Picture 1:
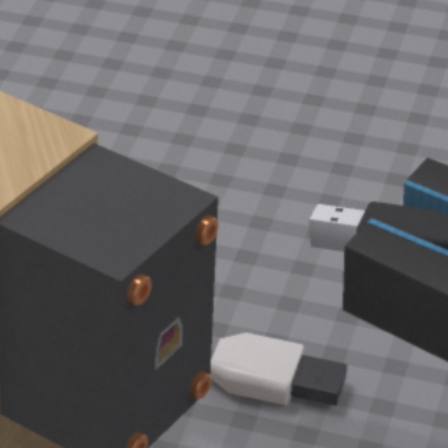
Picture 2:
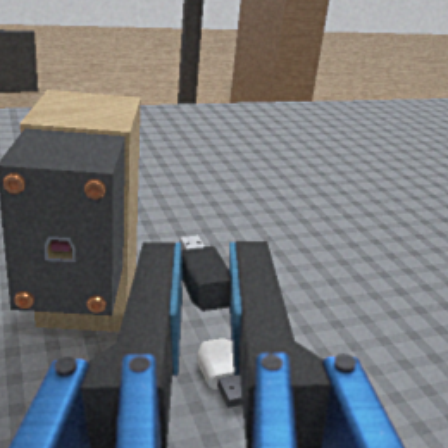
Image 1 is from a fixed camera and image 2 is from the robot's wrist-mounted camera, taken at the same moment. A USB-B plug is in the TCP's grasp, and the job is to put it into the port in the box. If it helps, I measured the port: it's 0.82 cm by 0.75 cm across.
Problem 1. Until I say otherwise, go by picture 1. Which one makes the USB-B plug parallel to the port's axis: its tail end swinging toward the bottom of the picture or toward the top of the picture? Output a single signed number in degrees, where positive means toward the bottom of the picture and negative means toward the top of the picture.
+14
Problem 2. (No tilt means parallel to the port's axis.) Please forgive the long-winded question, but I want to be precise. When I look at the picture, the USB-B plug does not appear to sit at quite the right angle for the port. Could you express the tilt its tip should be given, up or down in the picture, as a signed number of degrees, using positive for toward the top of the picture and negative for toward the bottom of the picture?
+14°
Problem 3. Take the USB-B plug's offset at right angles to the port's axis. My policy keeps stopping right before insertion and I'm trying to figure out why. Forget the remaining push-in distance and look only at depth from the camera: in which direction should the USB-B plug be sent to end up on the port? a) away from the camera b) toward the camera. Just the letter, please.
b
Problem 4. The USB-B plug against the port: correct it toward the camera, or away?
toward the camera
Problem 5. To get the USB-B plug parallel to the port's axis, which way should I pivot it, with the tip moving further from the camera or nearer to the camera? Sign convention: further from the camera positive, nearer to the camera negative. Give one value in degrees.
+4
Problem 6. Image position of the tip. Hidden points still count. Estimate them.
(314,223)
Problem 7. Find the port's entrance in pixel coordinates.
(169,341)
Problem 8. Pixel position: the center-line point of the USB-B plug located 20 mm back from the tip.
(398,236)
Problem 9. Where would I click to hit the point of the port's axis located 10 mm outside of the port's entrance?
(206,359)
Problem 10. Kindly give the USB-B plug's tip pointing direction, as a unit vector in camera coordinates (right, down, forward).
[-0.89, -0.13, 0.44]
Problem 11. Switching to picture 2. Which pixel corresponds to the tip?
(189,246)
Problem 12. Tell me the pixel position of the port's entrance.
(59,249)
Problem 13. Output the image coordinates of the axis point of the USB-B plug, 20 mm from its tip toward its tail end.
(204,274)
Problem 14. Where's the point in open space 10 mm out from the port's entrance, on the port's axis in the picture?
(53,265)
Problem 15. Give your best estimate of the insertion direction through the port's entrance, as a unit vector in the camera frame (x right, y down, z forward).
[-0.02, -0.48, 0.87]
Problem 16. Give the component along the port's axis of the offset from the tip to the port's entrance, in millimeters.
9.8
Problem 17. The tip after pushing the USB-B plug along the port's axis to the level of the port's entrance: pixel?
(190,231)
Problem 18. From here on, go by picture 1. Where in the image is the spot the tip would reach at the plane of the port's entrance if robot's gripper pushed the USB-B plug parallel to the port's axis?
(278,208)
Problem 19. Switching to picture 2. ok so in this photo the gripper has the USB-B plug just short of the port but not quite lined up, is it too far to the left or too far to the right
too far to the right
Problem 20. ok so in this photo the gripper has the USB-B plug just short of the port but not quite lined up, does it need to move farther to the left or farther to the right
farther to the left
